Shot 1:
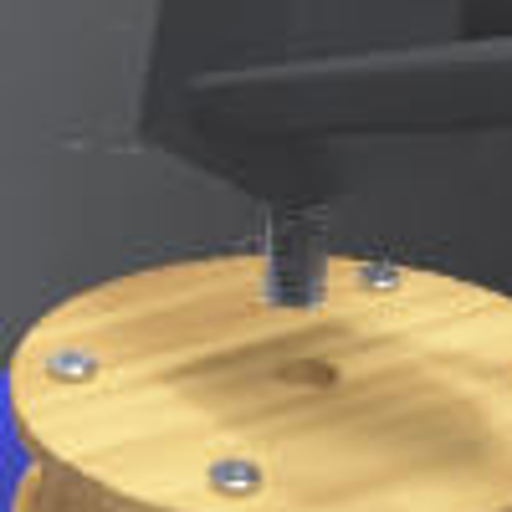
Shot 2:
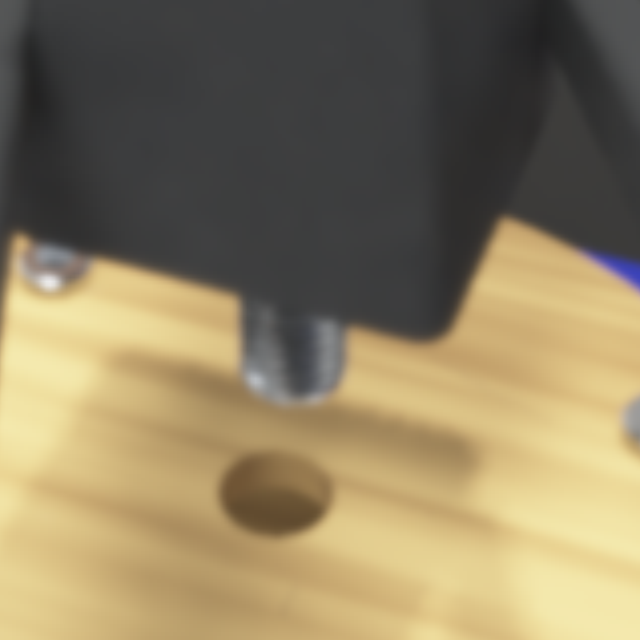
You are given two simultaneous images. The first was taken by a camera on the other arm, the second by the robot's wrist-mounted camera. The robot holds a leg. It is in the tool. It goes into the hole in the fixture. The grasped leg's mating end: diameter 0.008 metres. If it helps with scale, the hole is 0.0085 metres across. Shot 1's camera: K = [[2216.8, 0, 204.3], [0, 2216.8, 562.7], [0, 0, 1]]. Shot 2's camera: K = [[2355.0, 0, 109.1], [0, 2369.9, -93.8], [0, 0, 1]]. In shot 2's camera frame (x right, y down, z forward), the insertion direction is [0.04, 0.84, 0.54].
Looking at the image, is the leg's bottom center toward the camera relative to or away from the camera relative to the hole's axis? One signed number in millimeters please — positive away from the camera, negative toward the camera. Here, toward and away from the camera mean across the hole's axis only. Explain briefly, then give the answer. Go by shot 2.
Shot 2: bottom at (292, 369), hole at (275, 493)
Shot 1: bottom at (293, 298), hole at (307, 373)
Let g be the gap along the axis, d the offset away from shot 2's camera, and s the offset to the right in shot 2
s ≈ 1.2 mm
In shot 2 it looks 8.6 mm out along the axis: 0.69 g + 0.73 d = 8.6
In shot 1 it looks -2.4 mm across the axis (right is positive): -0.87 d + 0.5 s = -2.4
Solving: g = 8.8 mm, d = 3.4 mm
Final answer: 3.4

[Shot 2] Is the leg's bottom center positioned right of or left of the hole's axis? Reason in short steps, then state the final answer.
Bottom at (292, 369), hole at (275, 493)
Gap along the axis ≈ 8.9 mm
Pushed straight in, it lands at (292, 457)
Its miss has a component of 16.8 px right
Scale that way ≈ 13.63 px/mm
Offset = 16.8 / 13.63 = 1.2 mm
Final answer: right

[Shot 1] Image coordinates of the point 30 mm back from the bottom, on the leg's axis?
(307, 64)

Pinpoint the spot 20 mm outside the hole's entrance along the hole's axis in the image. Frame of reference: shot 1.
(317, 224)

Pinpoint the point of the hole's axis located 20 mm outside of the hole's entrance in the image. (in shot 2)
(275, 285)

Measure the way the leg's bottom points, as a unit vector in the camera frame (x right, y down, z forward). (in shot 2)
[0.04, 0.84, 0.54]

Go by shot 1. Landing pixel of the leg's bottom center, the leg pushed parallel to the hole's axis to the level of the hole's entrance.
(289, 362)
